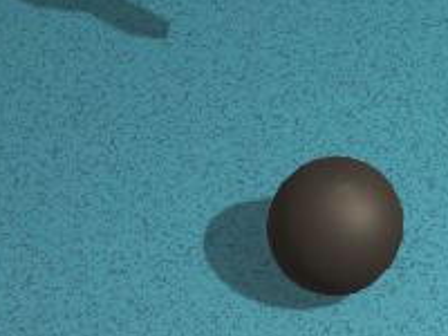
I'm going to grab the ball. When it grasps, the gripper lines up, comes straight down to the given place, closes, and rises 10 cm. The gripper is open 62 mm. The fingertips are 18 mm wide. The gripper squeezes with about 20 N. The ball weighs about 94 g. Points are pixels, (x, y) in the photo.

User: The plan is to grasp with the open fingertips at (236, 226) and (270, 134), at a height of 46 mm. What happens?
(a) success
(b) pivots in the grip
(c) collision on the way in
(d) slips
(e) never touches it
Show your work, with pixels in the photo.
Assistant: Way in: clear.
Between the pads: nothing. They close 4 mm to the side of it.
Answer: e
